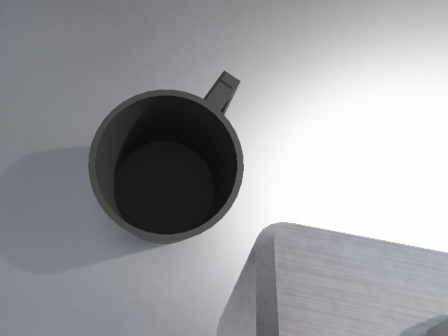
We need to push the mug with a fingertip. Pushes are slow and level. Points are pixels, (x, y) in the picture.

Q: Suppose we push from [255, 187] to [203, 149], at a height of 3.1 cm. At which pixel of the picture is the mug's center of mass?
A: [169, 173]

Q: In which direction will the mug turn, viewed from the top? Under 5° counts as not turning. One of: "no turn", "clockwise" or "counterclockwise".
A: counterclockwise
